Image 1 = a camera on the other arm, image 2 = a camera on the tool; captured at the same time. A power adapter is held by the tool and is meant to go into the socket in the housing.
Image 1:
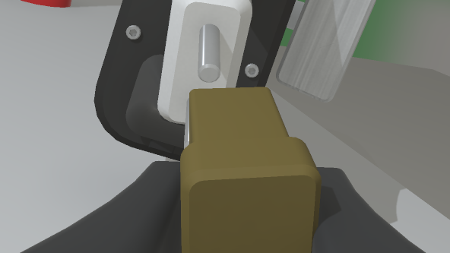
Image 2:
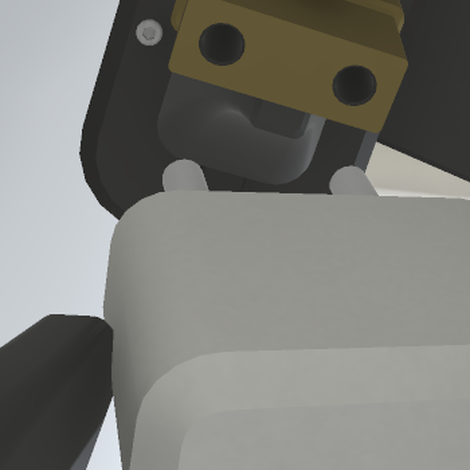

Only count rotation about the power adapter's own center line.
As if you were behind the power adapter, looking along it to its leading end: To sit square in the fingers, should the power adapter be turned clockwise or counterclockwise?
Counterclockwise
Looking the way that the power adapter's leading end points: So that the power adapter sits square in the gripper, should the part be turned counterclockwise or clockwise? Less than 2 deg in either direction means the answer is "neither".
Counterclockwise
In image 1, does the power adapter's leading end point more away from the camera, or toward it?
Toward
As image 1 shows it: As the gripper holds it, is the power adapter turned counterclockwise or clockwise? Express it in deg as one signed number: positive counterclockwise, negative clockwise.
10
